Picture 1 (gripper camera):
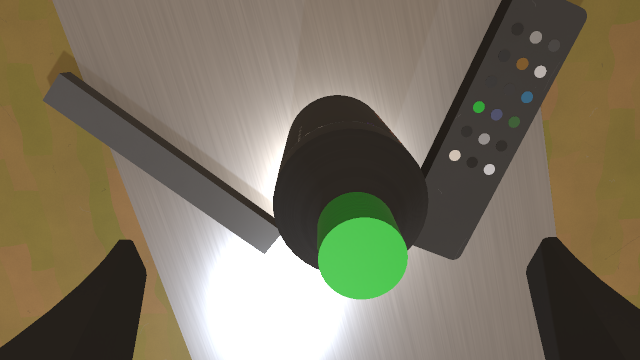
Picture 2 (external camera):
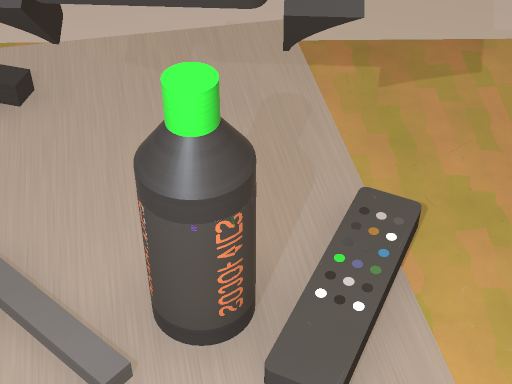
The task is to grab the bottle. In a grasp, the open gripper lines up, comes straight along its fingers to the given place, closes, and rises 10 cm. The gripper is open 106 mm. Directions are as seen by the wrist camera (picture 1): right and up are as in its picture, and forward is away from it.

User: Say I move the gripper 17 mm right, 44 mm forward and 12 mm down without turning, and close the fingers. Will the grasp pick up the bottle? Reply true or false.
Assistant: false

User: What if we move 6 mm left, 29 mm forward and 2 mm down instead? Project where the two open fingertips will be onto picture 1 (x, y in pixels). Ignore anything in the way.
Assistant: (156, 248) and (477, 246)

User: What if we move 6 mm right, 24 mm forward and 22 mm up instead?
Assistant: (187, 174) and (520, 173)

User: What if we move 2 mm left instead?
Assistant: (133, 255) and (528, 253)
